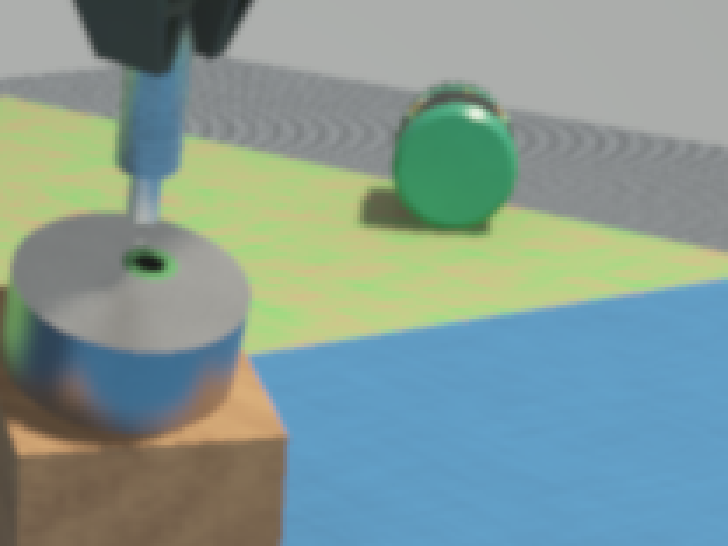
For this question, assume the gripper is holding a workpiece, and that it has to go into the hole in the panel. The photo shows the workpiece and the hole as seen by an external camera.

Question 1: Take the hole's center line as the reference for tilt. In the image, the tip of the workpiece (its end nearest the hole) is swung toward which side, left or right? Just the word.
right

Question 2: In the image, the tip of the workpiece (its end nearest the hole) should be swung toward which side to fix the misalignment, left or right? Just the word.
left

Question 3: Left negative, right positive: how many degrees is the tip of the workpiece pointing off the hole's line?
3°

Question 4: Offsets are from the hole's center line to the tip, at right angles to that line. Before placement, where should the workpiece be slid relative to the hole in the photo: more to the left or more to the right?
It should be slid more to the right.

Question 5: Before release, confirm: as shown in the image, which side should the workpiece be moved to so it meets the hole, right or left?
Right
